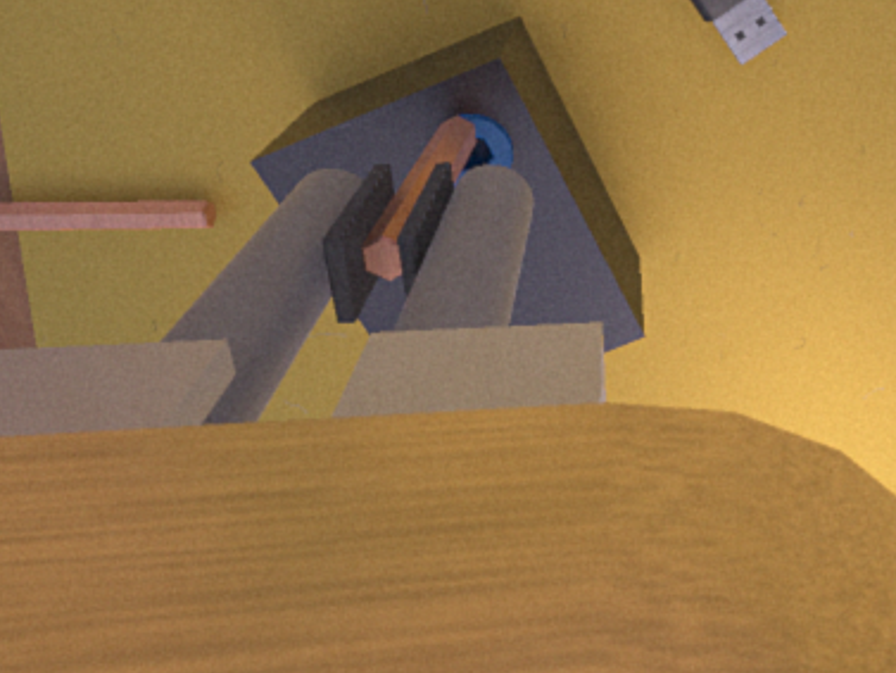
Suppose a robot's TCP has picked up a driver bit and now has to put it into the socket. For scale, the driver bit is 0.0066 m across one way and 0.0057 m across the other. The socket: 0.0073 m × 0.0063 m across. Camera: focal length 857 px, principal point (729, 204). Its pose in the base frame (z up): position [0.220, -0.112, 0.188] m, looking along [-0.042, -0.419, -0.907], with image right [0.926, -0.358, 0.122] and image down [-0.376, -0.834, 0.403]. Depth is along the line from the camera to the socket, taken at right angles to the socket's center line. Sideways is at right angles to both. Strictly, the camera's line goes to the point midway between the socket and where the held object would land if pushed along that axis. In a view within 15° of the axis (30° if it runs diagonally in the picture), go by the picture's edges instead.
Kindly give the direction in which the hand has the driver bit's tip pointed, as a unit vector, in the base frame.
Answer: [0.04, 0.00, -1.00]

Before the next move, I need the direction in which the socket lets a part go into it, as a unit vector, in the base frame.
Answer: [0.00, 0.00, -1.00]

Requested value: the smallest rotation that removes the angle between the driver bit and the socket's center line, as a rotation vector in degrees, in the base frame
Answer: [0, 2, 0]

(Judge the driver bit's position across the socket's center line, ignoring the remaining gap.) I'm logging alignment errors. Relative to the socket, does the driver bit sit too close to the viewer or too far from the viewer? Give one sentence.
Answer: It sits too close to the viewer.

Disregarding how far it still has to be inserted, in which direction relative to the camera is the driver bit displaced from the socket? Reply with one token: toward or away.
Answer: toward

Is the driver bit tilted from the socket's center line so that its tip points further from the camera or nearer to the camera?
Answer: nearer

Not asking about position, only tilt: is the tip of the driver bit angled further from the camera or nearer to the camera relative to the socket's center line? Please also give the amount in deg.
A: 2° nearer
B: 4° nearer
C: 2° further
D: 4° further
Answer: A

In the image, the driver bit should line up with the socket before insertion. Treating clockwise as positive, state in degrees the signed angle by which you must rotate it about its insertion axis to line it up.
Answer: -22°

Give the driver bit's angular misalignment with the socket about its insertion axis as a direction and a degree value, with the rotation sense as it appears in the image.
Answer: clockwise 22 deg

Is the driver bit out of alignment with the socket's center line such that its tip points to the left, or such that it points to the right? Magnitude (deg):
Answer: right, 1°

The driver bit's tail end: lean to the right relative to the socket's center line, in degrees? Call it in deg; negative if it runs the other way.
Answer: -1
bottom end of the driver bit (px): (459, 132)
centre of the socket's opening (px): (472, 154)
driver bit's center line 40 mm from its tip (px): (400, 233)
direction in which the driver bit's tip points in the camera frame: [-0.08, -0.42, 0.90]
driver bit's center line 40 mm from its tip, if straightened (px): (410, 228)
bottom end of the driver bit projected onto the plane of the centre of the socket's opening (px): (459, 131)
